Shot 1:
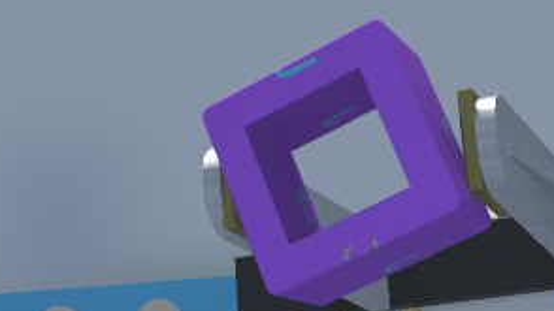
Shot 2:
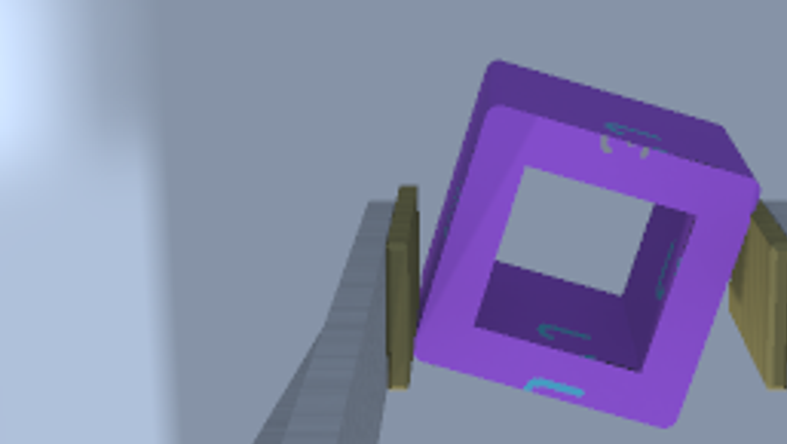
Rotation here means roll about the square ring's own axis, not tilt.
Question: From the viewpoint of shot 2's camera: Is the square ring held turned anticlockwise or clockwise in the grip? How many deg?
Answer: Clockwise, 17 deg
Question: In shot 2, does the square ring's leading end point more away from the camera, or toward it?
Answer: Away
